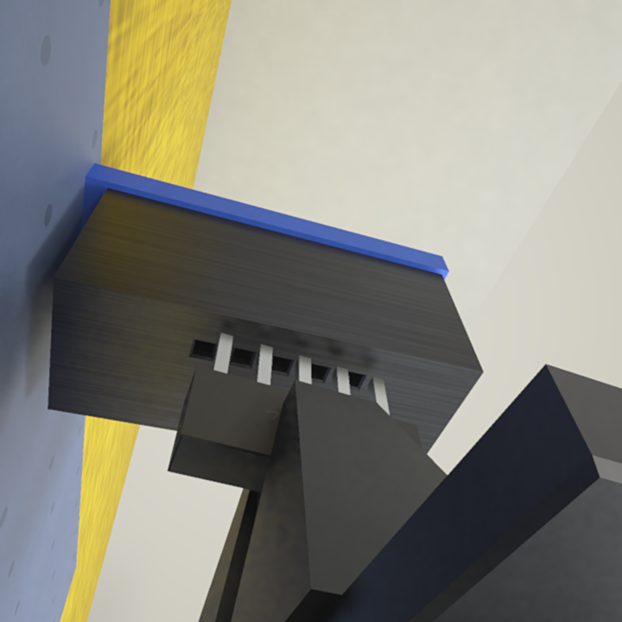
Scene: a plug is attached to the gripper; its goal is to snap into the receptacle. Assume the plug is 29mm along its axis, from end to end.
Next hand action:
Turn the plug 4° counterclockwise, as seen from its tail end. Move the plug 4.7 mm left and 3.7 mm farther from the camera. Then push it straight in.
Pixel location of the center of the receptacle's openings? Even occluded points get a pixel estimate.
(280, 366)
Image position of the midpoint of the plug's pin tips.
(303, 361)
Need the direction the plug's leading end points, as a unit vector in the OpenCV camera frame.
[-0.01, -0.59, 0.81]
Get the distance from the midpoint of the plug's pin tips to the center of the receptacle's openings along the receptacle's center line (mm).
2.7
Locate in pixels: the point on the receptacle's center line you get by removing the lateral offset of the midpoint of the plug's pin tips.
(279, 375)
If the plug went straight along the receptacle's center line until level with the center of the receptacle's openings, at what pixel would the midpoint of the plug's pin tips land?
(302, 352)
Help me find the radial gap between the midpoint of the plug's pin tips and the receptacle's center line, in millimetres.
6.0
